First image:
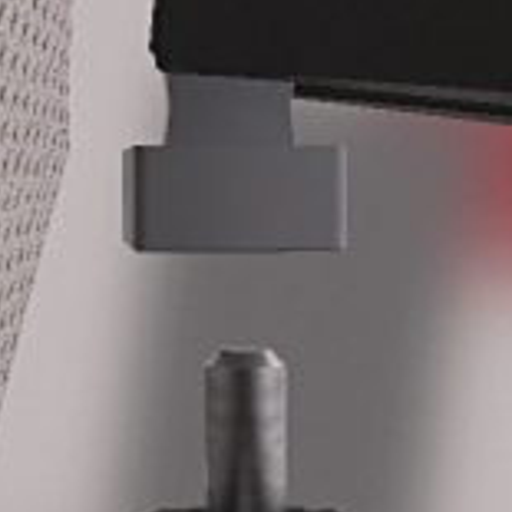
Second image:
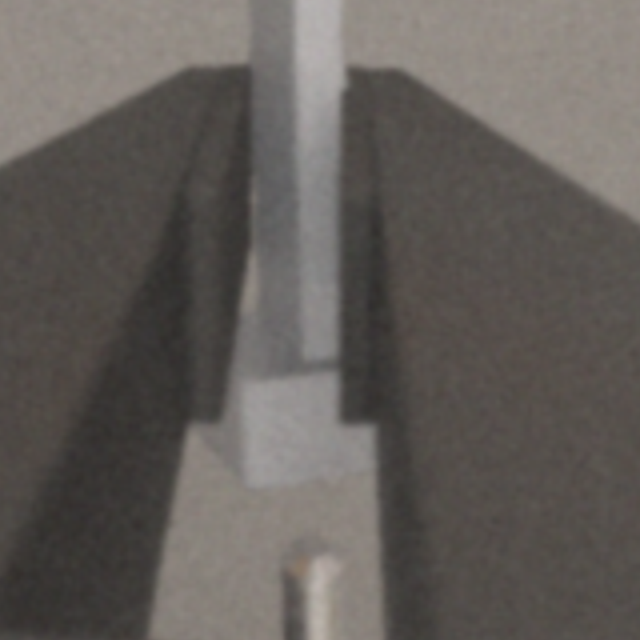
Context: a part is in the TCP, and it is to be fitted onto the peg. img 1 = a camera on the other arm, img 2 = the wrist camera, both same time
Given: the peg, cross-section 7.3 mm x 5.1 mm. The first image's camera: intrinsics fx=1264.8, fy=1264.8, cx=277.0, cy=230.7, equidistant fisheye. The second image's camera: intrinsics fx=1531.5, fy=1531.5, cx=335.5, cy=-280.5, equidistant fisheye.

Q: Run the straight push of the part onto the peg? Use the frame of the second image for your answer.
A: Not yet. Roll the part 11° clockwise, as seen from its back end. Move the part 1.4 mm nearer to the camera. Then slide it straight on.
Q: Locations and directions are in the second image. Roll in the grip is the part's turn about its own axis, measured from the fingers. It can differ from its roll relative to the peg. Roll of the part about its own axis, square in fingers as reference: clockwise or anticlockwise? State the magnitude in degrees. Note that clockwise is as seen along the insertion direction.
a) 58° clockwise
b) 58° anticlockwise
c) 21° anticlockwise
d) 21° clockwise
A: c
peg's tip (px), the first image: (245, 349)
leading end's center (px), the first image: (228, 247)
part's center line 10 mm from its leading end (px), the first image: (228, 135)
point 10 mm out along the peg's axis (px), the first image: (245, 237)
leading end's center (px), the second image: (304, 439)
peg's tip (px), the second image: (311, 546)
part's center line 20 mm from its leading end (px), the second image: (298, 202)
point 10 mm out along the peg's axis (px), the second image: (308, 435)
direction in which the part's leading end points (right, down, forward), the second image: [0.02, 1.00, -0.09]
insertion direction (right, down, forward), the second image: [0.02, 1.00, -0.09]
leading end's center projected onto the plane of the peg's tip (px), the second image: (307, 538)
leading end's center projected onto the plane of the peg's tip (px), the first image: (228, 349)
